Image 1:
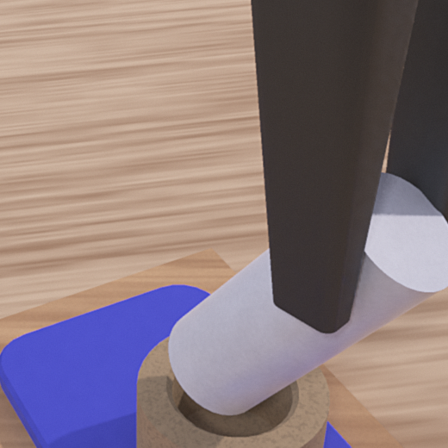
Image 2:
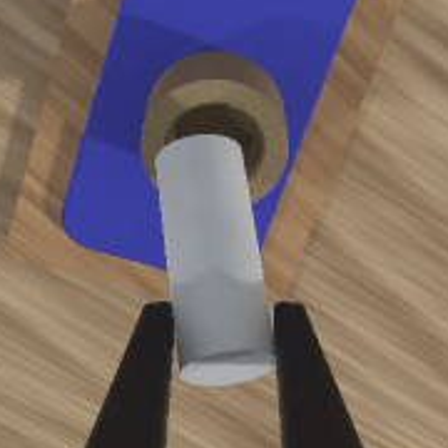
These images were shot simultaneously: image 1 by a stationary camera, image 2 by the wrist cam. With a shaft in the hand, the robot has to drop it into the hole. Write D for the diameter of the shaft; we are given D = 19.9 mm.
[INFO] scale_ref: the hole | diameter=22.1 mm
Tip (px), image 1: (216, 362)
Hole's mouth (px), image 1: (232, 387)
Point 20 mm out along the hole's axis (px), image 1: (238, 306)
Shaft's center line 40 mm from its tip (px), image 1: (360, 260)
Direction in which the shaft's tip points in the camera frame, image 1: [-0.42, 0.51, 0.75]
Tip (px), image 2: (198, 158)
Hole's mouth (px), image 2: (214, 148)
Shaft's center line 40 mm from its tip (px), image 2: (222, 323)
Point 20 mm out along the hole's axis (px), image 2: (213, 187)
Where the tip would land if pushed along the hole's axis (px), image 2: (199, 143)
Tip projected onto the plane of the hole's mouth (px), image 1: (214, 393)

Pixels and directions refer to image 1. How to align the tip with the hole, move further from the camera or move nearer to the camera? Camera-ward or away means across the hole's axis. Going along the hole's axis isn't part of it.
Further

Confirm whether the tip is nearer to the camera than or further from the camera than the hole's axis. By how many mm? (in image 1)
Nearer, 2 mm

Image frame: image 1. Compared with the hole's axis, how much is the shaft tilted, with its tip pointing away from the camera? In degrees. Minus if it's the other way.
+15

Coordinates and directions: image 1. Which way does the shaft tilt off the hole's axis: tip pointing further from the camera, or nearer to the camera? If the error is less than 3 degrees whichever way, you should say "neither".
Further

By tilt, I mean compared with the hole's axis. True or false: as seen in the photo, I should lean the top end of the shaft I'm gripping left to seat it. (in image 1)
True

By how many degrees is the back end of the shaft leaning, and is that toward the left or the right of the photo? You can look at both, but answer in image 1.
31°, toward the right.

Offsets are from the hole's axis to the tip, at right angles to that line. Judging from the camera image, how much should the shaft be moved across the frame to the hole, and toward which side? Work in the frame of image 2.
4 mm toward the right

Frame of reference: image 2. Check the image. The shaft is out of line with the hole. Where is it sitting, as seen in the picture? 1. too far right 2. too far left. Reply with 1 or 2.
2
